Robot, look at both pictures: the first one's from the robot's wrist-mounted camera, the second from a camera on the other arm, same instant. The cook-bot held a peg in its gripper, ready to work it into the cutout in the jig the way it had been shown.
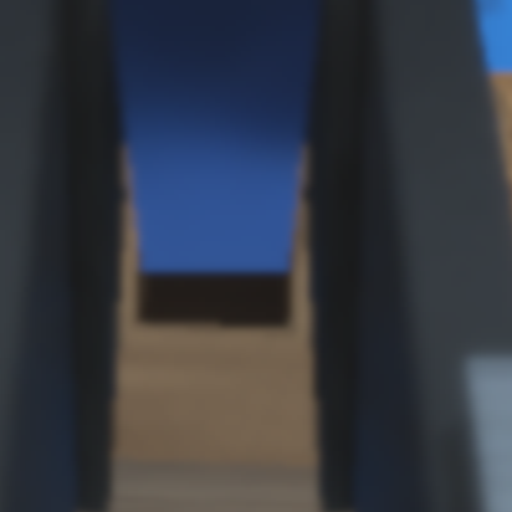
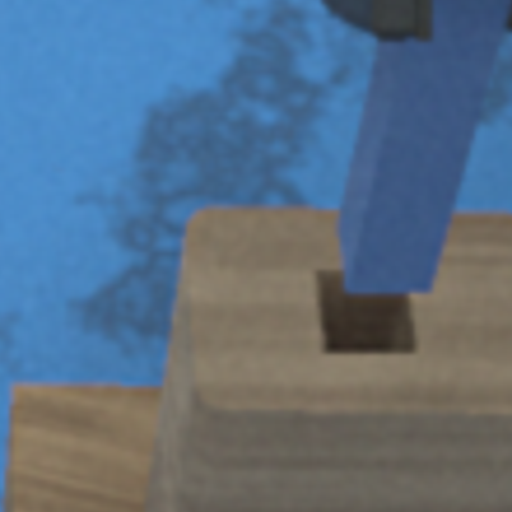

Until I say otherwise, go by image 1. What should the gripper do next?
Shift the peg 0.6 mm toward the bottom of the picture. Then slide it straight in.
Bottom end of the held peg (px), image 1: [215, 200]
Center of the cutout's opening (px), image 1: [215, 249]
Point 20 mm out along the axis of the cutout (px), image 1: [215, 157]
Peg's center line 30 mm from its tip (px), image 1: [215, 28]
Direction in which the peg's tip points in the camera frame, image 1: [0.00, 0.40, 0.92]
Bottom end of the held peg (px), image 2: [383, 259]
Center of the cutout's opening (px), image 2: [367, 312]
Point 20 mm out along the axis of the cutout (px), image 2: [403, 166]
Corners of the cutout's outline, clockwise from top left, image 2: [317, 274], [409, 275], [417, 351], [324, 350]
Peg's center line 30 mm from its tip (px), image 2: [443, 18]
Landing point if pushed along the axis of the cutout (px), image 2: [368, 318]
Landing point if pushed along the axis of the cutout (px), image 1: [215, 237]
